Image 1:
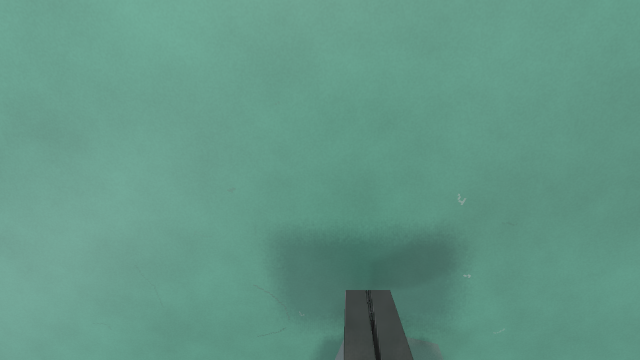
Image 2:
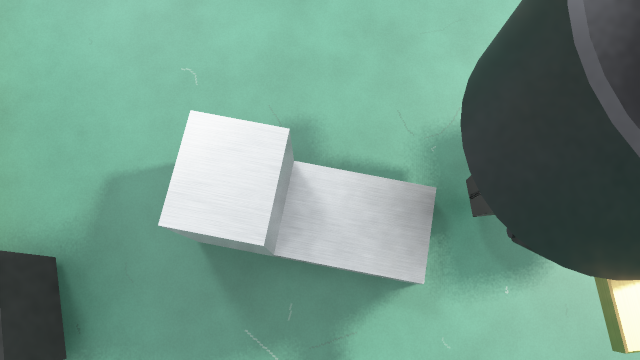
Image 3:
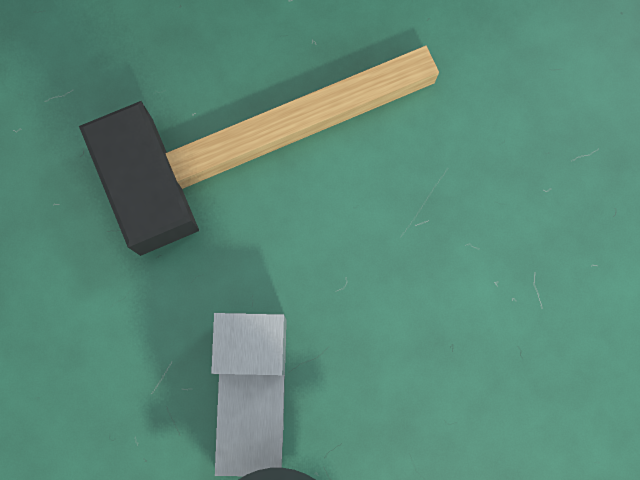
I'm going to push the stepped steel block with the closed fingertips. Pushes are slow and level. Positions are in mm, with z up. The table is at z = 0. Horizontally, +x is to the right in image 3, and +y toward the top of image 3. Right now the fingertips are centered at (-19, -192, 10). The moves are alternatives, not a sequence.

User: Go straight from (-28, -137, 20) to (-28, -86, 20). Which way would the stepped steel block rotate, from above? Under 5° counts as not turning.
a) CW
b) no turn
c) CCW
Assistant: c

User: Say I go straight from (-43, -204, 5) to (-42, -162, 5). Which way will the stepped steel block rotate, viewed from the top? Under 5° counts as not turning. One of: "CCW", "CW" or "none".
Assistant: none

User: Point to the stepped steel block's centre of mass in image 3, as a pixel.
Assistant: (251, 369)

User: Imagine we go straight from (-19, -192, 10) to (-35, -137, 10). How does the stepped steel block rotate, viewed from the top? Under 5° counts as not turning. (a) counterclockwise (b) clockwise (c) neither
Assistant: c

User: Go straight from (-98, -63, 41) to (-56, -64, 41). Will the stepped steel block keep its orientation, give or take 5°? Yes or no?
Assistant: No

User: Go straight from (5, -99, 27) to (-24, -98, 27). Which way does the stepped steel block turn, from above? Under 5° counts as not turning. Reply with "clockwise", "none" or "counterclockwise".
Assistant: none
